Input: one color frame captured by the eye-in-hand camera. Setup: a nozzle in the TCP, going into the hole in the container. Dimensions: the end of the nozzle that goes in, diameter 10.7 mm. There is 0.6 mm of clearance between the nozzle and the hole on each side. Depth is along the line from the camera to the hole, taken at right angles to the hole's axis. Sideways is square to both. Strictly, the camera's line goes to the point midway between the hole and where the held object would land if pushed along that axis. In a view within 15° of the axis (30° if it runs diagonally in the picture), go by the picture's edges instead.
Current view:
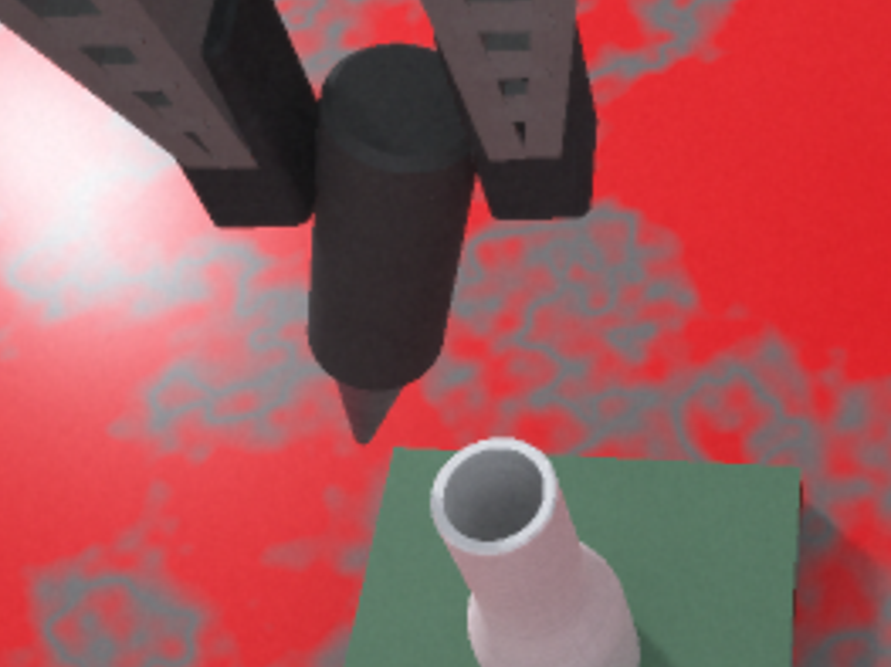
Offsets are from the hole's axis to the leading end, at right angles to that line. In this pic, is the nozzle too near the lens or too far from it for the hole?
Too far

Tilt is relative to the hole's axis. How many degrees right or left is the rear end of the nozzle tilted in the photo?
15.4° right.

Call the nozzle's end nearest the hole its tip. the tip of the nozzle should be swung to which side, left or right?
right

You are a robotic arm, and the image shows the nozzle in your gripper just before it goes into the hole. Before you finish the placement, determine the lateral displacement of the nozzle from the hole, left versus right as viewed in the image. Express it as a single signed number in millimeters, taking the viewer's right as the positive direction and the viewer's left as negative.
-10 mm

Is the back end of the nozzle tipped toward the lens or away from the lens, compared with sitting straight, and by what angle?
Toward the lens, 9.1°

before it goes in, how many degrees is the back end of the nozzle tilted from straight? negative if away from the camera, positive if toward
+9.1°

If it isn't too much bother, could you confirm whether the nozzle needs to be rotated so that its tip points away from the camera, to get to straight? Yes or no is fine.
No
